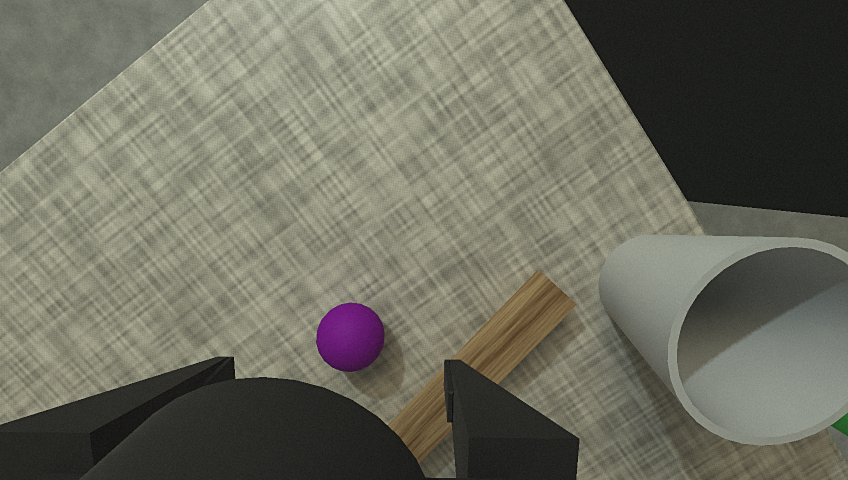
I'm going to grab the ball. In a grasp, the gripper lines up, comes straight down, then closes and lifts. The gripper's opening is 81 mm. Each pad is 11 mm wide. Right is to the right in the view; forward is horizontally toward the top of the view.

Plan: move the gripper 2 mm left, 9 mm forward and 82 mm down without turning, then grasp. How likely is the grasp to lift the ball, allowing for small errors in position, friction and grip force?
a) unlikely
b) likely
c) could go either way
a

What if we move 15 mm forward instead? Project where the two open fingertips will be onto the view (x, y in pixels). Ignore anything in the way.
(232, 331) and (444, 334)

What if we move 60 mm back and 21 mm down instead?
(265, 470) and (440, 472)
